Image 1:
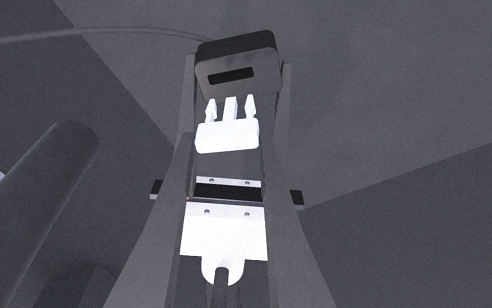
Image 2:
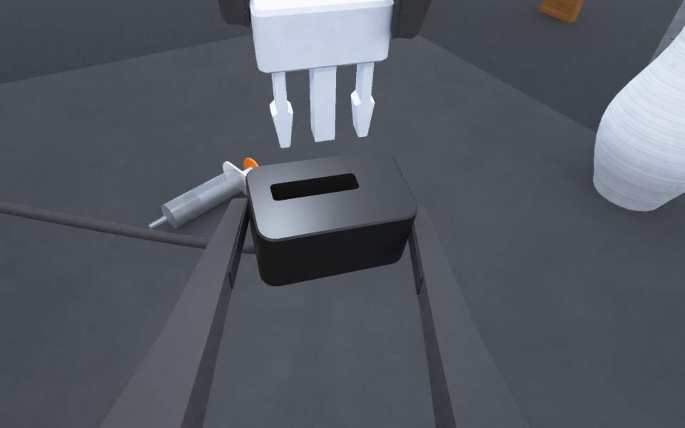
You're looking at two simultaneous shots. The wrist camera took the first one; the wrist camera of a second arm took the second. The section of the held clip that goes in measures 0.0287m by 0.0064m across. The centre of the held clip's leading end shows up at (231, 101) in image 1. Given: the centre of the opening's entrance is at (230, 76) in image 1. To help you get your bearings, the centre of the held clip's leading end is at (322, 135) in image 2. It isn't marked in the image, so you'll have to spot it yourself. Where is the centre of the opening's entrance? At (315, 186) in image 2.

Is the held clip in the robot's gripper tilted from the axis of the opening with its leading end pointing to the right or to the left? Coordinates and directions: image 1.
Right
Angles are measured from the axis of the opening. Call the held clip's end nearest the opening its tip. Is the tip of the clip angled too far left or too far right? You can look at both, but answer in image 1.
Too far right
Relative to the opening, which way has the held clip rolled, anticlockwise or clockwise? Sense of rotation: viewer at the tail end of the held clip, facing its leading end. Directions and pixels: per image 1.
Clockwise
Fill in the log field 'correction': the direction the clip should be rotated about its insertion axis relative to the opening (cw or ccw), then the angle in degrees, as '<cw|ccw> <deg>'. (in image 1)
ccw 2
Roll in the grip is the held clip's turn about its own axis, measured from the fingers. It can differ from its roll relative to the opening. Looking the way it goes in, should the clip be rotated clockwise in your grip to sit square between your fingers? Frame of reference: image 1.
Yes
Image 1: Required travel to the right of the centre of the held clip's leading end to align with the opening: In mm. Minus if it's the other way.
-1.0
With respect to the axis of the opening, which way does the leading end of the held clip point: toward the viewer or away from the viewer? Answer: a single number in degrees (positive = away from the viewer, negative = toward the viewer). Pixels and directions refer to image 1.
1
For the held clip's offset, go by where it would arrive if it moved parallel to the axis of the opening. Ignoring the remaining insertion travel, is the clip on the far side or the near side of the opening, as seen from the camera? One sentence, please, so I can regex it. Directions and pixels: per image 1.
It is on the far side.
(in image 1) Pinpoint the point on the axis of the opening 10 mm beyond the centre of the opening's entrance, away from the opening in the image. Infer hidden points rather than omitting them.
(230, 84)
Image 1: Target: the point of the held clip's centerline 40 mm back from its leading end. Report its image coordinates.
(226, 145)
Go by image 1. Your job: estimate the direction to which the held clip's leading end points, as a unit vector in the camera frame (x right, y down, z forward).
[0.04, -0.68, 0.74]
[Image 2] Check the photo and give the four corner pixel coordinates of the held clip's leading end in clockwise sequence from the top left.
(277, 134), (362, 122), (367, 136), (280, 148)
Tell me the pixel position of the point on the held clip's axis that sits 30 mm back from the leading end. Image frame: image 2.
(322, 39)
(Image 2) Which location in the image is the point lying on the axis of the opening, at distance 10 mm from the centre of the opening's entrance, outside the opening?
(316, 165)
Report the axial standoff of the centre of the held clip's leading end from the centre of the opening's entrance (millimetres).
25.1 mm
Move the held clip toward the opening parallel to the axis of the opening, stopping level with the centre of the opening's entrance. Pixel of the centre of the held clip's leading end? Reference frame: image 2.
(318, 192)
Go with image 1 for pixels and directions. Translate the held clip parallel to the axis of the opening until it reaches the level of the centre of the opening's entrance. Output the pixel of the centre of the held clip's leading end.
(232, 79)
